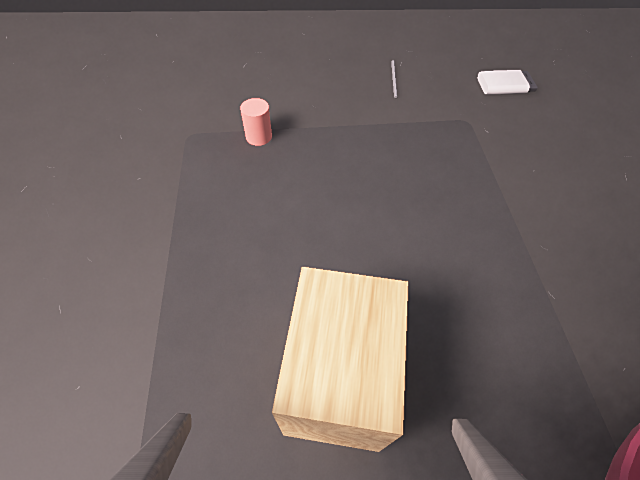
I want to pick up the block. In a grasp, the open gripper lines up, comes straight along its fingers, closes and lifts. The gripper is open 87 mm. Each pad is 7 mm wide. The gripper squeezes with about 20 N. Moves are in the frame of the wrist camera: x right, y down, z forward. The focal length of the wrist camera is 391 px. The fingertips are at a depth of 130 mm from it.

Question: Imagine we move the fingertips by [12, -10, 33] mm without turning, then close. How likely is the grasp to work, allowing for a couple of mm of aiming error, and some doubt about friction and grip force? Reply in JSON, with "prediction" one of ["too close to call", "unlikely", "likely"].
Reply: {"prediction": "too close to call"}
